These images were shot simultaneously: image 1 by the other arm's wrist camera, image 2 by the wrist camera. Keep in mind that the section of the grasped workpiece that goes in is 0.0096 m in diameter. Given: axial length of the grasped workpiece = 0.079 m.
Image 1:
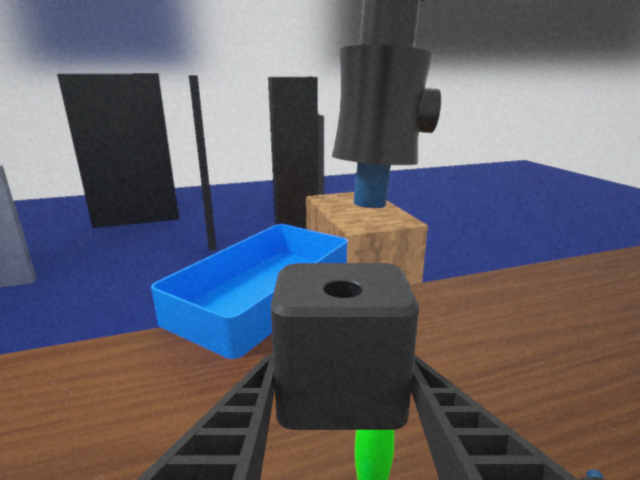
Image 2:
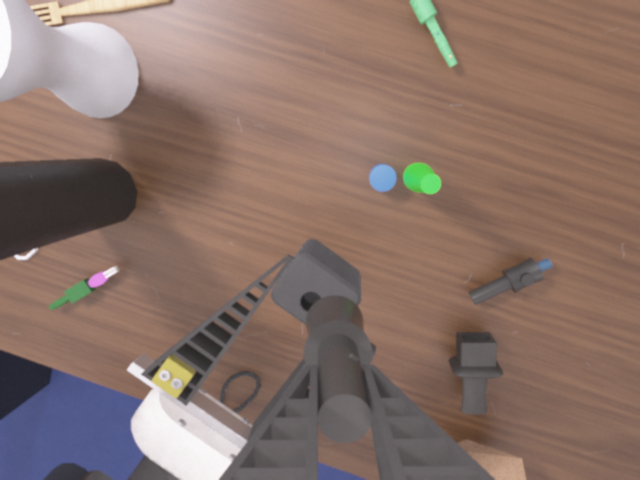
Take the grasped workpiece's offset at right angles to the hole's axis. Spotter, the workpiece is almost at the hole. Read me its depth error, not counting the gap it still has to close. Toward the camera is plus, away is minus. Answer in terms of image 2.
+6.5 mm
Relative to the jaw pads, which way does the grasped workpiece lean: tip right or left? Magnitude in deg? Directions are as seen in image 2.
0°
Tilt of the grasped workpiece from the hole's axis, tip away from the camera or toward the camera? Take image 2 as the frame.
away
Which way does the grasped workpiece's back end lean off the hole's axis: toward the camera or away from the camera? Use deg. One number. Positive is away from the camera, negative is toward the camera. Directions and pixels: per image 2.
-2
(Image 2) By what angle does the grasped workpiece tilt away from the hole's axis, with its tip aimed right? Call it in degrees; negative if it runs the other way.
-5
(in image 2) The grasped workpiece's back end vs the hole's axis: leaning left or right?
right
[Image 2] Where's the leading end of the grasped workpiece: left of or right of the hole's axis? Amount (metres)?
right, 0.0114 m
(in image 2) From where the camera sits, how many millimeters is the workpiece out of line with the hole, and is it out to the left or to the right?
11.4 mm, to the right
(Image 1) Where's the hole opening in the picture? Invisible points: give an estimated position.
(342, 288)
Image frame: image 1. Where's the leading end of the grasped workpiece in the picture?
(369, 204)
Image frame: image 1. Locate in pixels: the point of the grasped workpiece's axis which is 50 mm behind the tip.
(390, 13)
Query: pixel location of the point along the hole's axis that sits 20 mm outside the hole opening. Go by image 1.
(344, 221)
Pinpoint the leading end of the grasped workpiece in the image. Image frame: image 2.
(333, 311)
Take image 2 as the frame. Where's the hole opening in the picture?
(311, 302)
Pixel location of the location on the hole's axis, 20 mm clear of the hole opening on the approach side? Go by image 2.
(306, 317)
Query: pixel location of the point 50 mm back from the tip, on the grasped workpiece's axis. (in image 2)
(339, 365)
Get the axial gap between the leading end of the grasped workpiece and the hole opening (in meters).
0.0217 m
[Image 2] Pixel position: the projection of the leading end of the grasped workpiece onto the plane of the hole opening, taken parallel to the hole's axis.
(335, 295)
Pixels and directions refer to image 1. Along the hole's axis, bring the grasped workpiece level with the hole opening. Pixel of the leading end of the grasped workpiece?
(366, 272)
